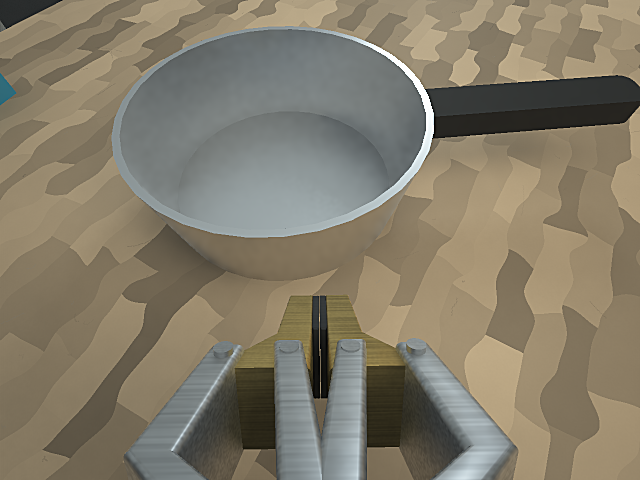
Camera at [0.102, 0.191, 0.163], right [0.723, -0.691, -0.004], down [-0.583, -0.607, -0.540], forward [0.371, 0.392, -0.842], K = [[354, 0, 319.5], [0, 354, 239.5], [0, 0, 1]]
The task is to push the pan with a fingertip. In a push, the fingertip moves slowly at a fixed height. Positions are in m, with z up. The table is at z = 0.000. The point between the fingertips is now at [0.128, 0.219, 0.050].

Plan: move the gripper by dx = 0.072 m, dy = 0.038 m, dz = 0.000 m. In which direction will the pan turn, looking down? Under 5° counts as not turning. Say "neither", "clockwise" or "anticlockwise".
anticlockwise

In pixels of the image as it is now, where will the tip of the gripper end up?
[378, 158]

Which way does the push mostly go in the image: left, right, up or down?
up

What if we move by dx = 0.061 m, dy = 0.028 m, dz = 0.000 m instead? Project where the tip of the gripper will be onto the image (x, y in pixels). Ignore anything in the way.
[379, 183]

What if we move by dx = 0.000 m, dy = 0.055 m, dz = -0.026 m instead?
[235, 260]
